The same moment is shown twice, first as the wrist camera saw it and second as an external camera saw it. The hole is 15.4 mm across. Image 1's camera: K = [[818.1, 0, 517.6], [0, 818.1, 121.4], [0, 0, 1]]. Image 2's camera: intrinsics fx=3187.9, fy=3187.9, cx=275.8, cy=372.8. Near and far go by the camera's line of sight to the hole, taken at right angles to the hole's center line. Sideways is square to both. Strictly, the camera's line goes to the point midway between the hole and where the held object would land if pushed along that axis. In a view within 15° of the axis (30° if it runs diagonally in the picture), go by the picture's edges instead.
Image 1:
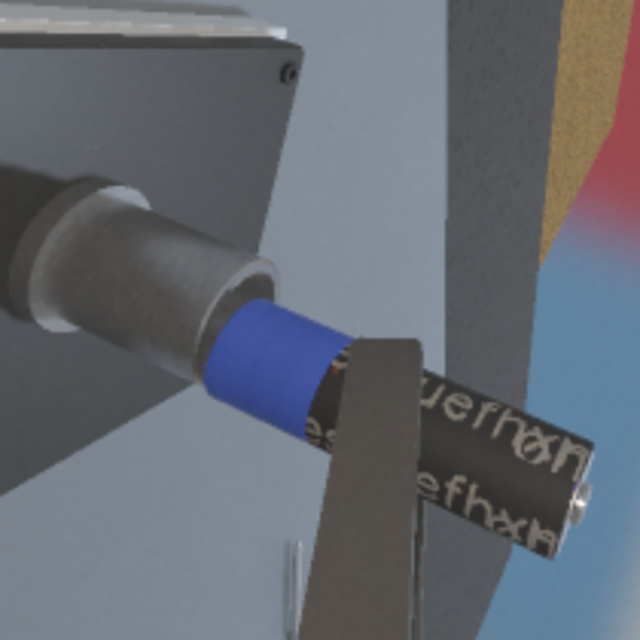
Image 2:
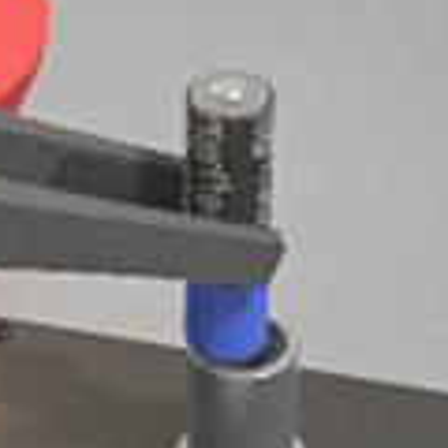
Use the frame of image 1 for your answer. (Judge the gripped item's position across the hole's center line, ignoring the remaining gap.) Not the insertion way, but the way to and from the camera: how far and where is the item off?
1.4 mm too close to the camera
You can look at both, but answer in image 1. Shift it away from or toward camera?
Away
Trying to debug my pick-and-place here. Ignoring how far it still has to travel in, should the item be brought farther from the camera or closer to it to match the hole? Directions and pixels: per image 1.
Farther
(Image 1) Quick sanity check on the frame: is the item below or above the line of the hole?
Below
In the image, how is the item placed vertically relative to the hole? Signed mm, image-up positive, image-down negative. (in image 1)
-2.9 mm
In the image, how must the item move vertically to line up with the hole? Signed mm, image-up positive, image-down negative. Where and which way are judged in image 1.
+2.9 mm
